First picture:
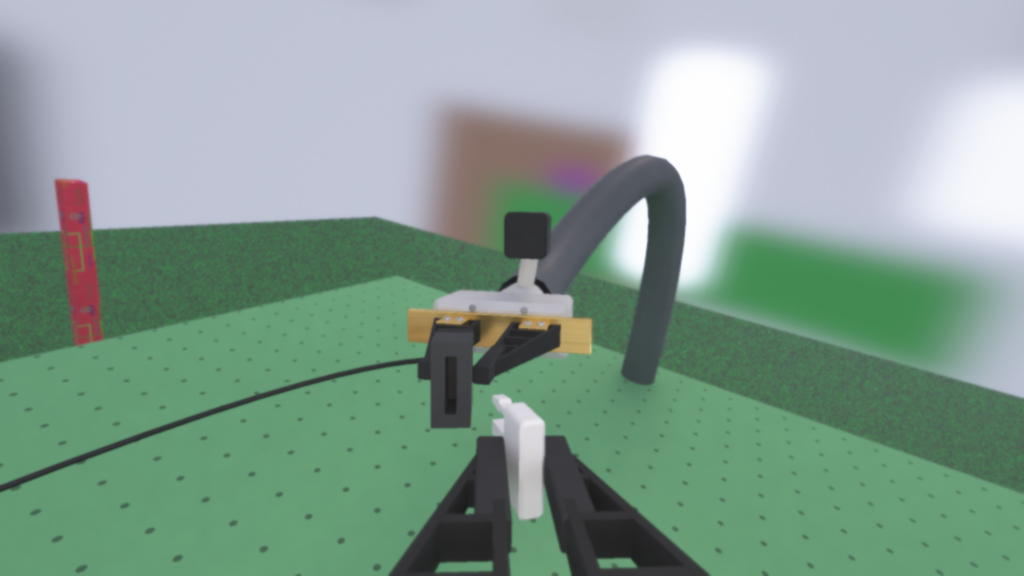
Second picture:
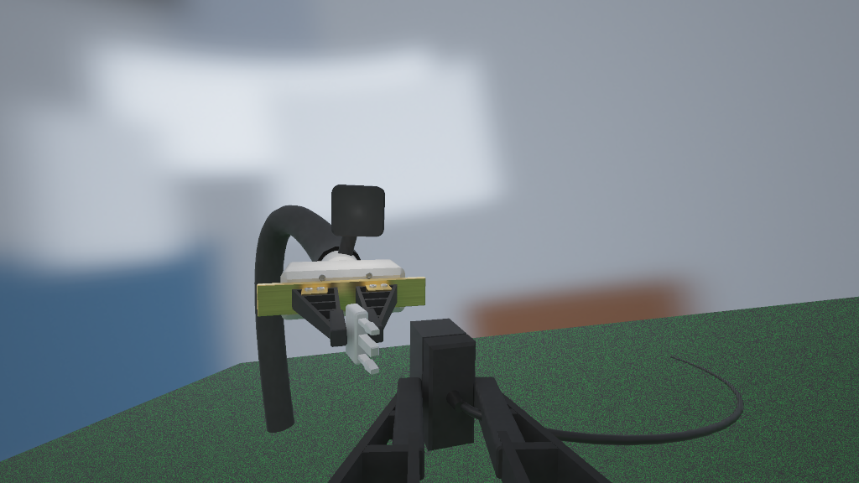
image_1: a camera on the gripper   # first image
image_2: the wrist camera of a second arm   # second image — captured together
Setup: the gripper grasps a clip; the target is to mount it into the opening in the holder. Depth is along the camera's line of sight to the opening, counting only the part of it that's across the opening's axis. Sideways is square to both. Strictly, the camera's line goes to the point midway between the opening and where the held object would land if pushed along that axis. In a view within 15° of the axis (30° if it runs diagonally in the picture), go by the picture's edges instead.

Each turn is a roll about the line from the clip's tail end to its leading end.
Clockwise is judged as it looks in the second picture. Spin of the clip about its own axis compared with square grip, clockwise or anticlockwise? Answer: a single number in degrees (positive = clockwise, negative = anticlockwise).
0
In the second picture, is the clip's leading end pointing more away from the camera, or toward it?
toward
